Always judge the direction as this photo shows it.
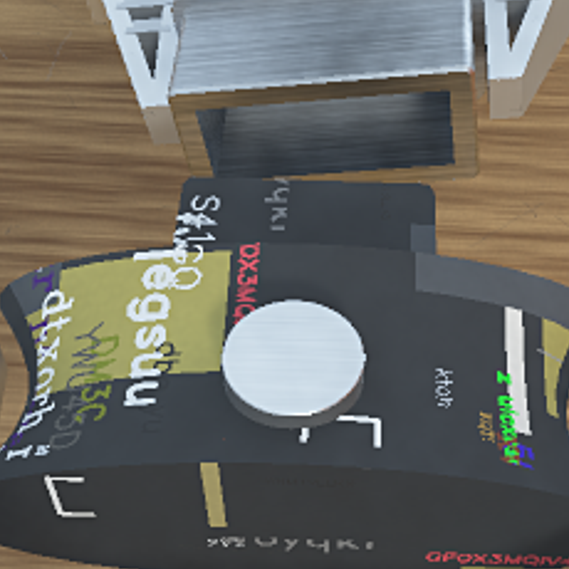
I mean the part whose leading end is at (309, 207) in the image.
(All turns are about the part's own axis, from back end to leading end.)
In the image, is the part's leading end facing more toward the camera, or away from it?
Away
